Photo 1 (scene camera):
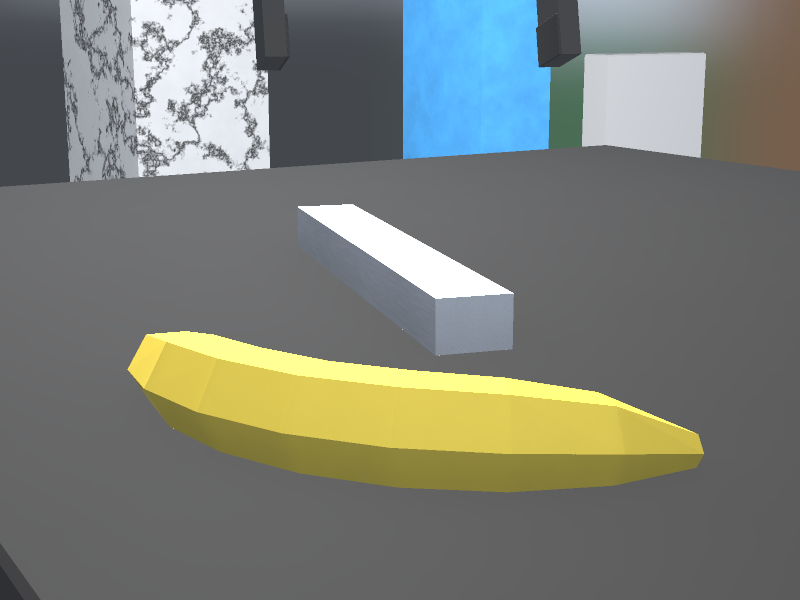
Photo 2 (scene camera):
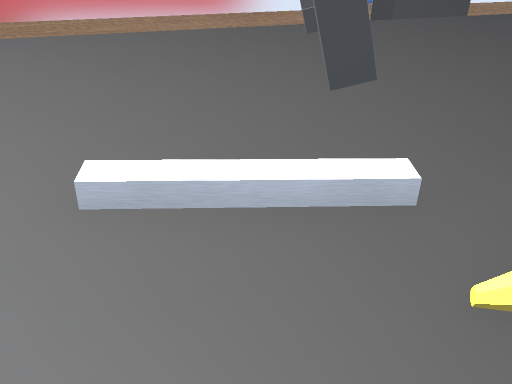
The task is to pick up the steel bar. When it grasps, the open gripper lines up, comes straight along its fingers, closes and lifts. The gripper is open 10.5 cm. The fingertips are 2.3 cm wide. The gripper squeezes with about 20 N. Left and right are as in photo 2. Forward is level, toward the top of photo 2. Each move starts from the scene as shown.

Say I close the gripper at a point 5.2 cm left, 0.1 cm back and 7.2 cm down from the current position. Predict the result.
The fingers miss it, and close on air.

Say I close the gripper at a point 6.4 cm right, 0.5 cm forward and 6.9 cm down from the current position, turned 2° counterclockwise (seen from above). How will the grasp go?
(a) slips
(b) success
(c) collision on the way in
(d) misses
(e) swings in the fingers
d

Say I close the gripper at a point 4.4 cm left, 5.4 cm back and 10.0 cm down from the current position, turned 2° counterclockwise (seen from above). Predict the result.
A finger hits the steel bar on the way in.

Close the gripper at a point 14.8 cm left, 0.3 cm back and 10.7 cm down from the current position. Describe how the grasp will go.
A finger hits the table on the way in.

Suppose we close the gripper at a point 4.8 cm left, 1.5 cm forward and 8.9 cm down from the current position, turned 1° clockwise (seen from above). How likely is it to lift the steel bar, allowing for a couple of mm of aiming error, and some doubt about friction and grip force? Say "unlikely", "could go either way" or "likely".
likely
